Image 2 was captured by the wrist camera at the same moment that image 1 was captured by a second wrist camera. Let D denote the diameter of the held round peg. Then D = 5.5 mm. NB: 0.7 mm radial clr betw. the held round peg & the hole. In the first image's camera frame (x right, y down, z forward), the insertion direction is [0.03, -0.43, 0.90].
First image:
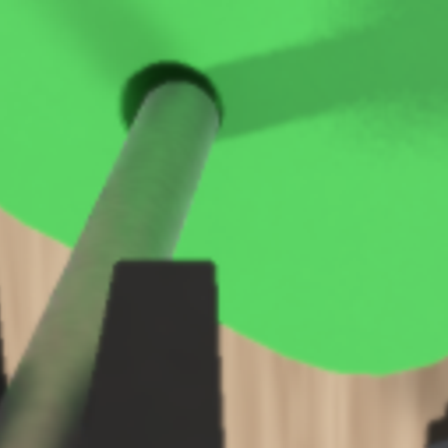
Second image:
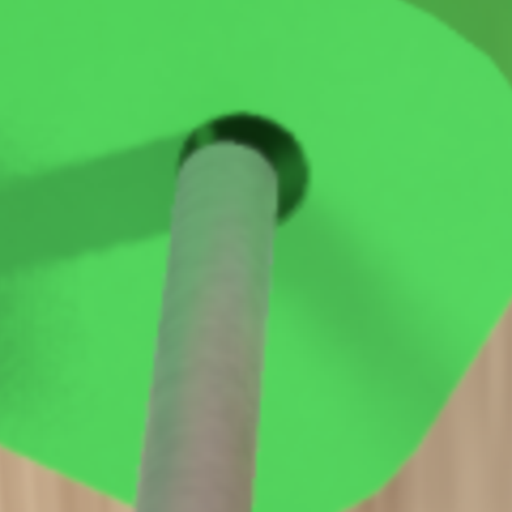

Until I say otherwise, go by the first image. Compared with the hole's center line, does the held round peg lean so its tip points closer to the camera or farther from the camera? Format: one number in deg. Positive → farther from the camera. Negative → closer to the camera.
6

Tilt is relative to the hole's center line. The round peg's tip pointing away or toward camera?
away

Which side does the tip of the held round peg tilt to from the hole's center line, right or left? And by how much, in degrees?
3 degrees right

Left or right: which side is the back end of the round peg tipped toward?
Left
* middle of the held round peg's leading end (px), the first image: (178, 120)
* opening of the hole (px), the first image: (170, 109)
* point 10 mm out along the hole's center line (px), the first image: (155, 168)
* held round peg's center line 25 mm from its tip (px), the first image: (127, 243)
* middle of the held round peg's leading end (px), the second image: (227, 186)
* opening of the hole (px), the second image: (244, 173)
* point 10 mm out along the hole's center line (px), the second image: (228, 255)
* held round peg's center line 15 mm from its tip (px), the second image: (210, 346)
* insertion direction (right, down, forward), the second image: [0.00, -0.53, 0.85]
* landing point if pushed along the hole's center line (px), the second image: (230, 171)
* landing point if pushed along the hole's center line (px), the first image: (181, 110)

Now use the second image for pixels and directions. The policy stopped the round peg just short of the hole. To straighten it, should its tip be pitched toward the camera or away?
Its tip should be pitched away from the camera.

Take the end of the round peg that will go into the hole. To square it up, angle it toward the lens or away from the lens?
Away from the lens

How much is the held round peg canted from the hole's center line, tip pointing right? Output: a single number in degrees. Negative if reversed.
-3

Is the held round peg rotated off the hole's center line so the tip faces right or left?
left
